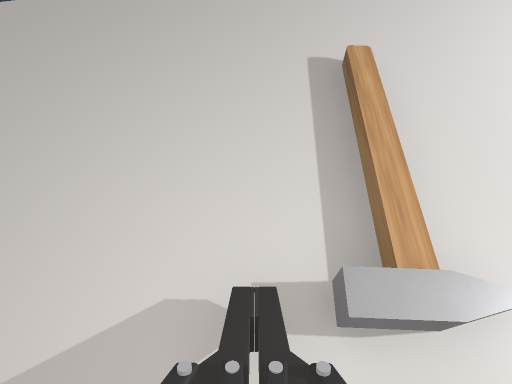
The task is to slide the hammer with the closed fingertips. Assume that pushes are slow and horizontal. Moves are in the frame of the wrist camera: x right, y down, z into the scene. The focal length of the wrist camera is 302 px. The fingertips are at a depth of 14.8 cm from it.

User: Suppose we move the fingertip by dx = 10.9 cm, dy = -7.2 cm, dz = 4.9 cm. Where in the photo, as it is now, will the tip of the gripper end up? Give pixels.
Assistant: (421, 165)

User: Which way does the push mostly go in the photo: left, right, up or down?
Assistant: right

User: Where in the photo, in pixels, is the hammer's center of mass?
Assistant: (407, 271)

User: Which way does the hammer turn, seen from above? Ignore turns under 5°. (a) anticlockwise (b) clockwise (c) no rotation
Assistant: b
